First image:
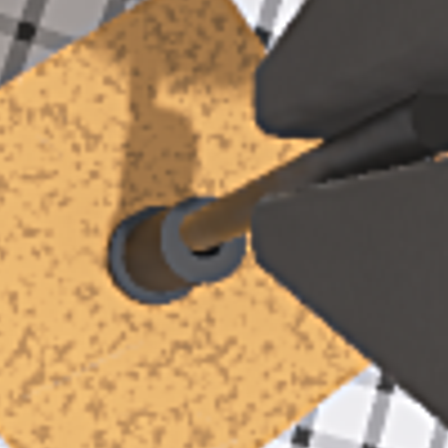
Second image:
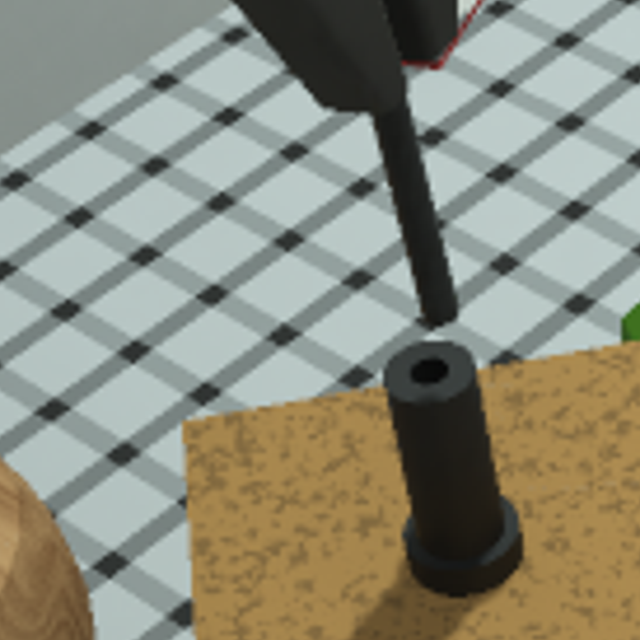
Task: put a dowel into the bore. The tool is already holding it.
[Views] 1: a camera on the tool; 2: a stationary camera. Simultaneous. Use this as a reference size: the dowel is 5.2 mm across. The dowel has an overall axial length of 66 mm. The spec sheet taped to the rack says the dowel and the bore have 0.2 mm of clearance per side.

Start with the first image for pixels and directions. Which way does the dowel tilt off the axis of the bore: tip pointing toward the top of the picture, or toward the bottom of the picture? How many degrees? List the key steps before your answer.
Tip at x=198, y=231
50 mm back along its center line: x=354, y=158
If it were straight, that would be at x=342, y=178
The difference has a component of 20.6 px toward the top of the picture
At about 11.35 px/mm, that's 20.6 / 11.35 = 1.8 mm
Its tail end leans asin(1.8 / 50) = 2° that way, so its tip points toward the bottom of the picture
Final answer: 2° down

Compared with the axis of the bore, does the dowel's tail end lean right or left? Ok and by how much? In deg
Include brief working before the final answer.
Tip at x=198, y=231
50 mm back along its center line: x=354, y=158
If it were straight, that would be at x=342, y=178
The difference has a component of 12.7 px right
At about 10.69 px/mm, that's 12.7 / 10.69 = 1.2 mm
Its tail end leans asin(1.2 / 50) = 1° that way, so its tip points left
Final answer: 1° right

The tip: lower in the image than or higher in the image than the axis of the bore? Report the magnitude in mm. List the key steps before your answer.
Tip at x=198, y=231, bore at x=204, y=239
Gap along the axis ≈ 11.8 mm
Pushed straight in, it lands at x=178, y=239
Its miss has a component of 0.7 px toward the bottom of the picture
Scale that way ≈ 7.03 px/mm
Offset = 0.7 / 7.03 = 0.1 mm
Final answer: 0.1 mm lower

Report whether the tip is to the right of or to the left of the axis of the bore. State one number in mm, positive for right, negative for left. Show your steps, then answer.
Tip at x=198, y=231, bore at x=204, y=239
Gap along the axis ≈ 11.8 mm
Pushed straight in, it lands at x=178, y=239
Its miss has a component of 26.4 px left
Scale that way ≈ 6.85 px/mm
Offset = 26.4 / 6.85 = 3.9 mm
Final answer: -3.9
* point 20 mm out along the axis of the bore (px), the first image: x=245, y=225
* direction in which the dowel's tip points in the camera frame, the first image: [-0.35, 0.05, 0.93]
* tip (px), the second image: x=441, y=313
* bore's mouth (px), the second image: x=429, y=371
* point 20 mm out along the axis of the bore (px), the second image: x=406, y=261
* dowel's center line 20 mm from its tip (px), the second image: x=413, y=201
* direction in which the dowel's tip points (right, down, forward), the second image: [0.08, 0.72, 0.69]
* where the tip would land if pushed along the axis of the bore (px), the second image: x=454, y=377

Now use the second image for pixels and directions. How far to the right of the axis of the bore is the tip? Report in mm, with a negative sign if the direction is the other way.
3.1

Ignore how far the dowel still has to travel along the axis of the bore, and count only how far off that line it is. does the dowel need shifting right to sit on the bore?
no
